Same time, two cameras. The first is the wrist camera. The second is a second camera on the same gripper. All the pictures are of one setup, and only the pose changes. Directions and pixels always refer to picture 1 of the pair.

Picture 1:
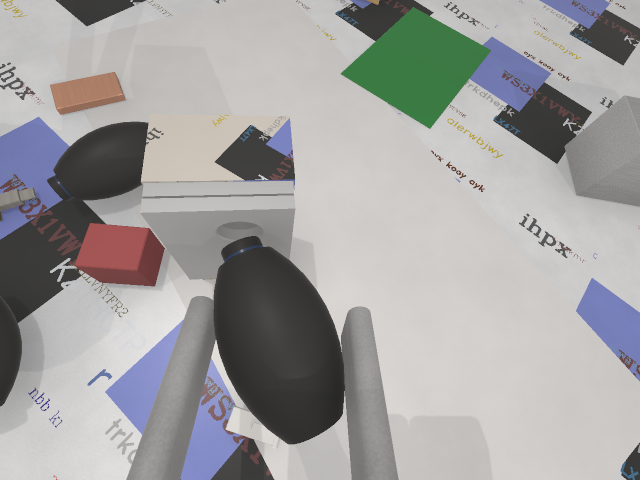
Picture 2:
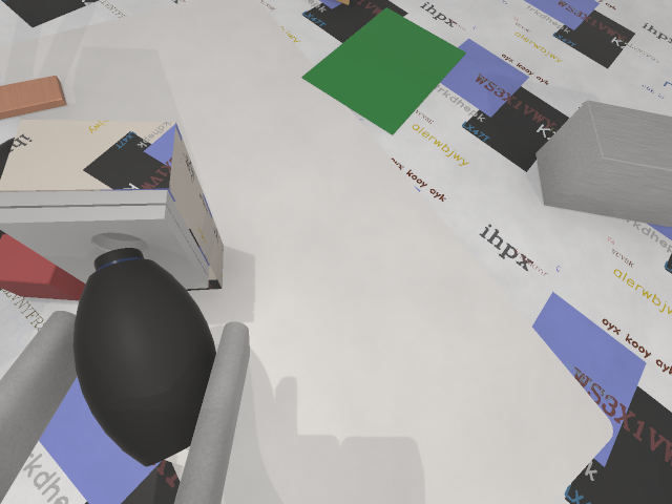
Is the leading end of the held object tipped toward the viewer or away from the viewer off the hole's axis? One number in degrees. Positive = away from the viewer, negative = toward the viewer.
-6.7

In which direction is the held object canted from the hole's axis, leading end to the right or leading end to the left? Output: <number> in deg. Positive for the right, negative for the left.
-20.6

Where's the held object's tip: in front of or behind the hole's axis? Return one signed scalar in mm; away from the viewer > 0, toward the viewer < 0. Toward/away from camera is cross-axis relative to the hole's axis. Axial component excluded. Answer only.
0.0

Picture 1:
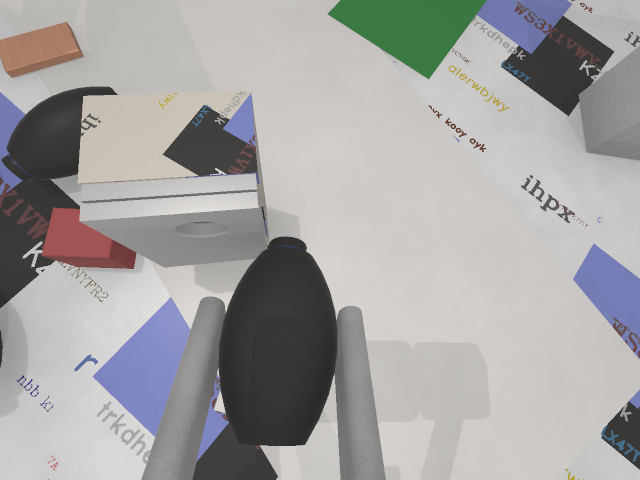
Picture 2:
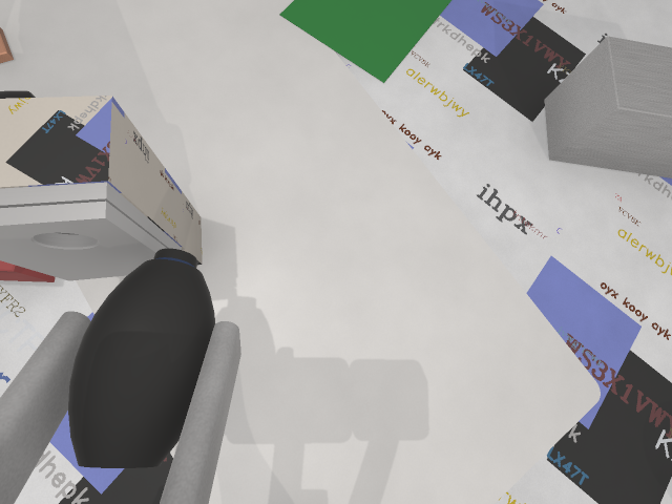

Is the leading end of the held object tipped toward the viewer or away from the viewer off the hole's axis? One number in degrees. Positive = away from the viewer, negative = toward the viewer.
11.8

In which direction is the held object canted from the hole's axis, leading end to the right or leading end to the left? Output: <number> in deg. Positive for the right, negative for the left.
10.8

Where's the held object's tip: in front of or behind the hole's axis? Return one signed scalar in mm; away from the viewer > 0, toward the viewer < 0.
14.9

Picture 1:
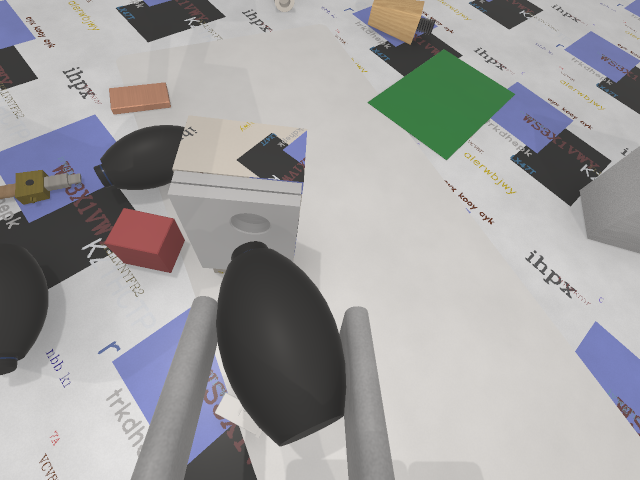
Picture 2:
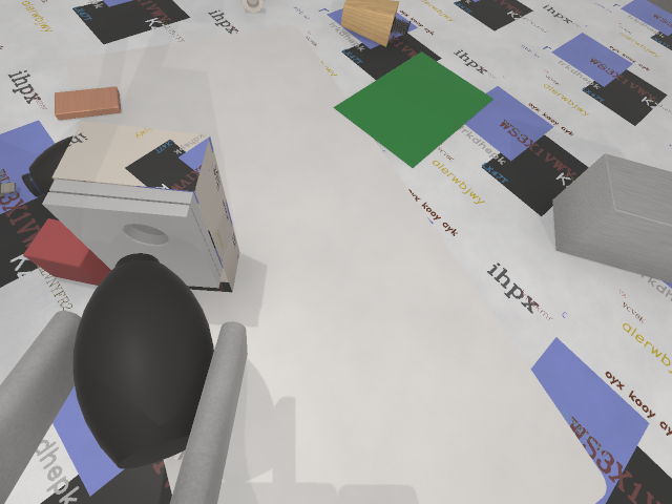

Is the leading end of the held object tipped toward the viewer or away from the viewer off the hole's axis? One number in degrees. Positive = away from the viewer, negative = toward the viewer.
12.0

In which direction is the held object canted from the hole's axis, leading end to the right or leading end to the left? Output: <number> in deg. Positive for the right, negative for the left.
-22.2

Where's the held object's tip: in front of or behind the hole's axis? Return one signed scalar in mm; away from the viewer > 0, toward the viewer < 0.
-2.0
